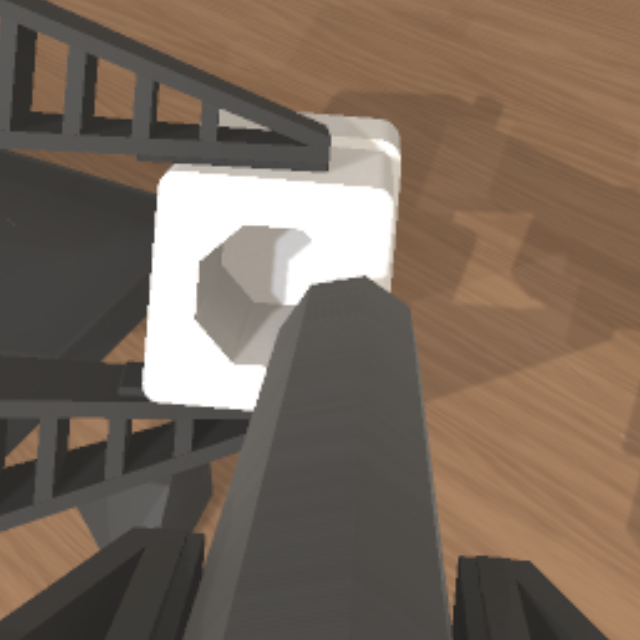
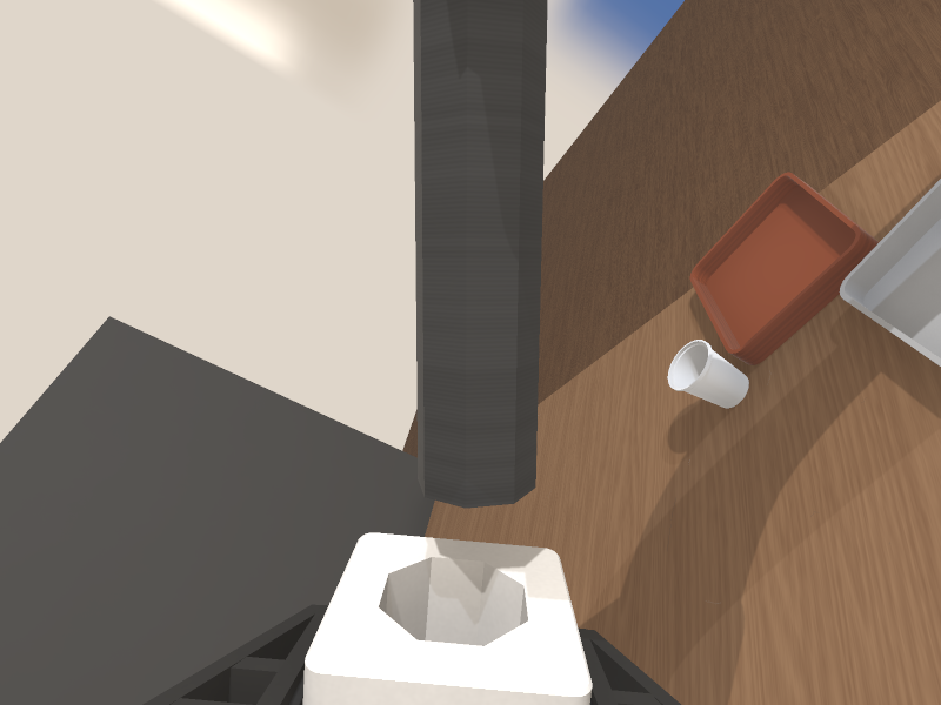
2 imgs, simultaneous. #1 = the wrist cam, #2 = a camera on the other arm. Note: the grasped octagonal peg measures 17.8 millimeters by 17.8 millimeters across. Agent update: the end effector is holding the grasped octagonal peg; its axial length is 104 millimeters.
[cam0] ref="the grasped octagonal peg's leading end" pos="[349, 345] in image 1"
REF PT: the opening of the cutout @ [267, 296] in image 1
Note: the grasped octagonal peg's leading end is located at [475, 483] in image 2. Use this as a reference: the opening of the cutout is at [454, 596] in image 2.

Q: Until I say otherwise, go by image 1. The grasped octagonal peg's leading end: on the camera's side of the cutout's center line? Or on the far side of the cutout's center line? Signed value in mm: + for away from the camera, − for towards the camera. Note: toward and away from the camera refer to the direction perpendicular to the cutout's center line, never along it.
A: +0.4
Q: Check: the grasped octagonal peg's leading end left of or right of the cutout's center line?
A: right
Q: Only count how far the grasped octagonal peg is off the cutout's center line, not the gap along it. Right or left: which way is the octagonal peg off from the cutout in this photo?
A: It's off to the right.
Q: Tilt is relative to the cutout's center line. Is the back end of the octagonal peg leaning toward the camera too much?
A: Yes
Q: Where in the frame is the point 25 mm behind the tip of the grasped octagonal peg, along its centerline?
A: [344, 405]
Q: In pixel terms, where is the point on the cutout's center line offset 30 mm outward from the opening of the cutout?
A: [243, 373]
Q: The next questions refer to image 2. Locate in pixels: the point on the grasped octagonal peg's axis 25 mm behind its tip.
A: [476, 329]
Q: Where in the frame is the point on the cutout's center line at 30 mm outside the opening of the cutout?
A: [472, 392]
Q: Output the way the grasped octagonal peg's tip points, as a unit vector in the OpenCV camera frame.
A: [-0.01, 0.99, 0.16]
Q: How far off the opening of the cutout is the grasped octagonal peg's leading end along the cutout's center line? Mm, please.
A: 12.2 mm
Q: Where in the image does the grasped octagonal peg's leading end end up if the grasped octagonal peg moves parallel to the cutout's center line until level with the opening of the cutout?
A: [469, 553]
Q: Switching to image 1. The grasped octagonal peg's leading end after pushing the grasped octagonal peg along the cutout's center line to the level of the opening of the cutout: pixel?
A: [351, 316]
